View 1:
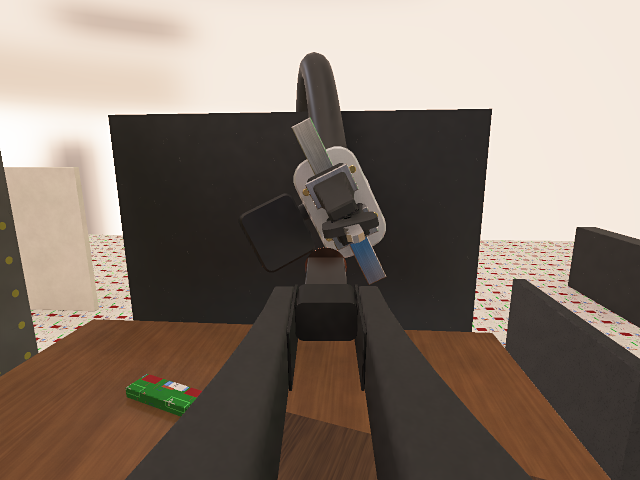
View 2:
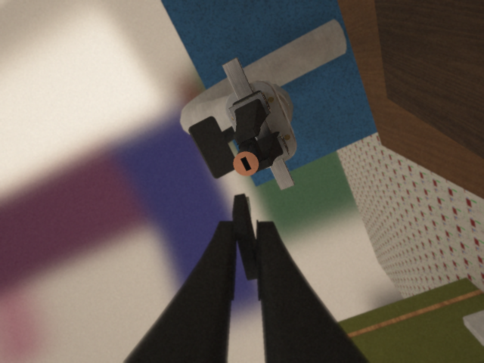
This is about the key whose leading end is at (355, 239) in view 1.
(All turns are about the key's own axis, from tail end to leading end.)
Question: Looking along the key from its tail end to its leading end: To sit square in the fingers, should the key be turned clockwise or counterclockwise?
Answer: clockwise
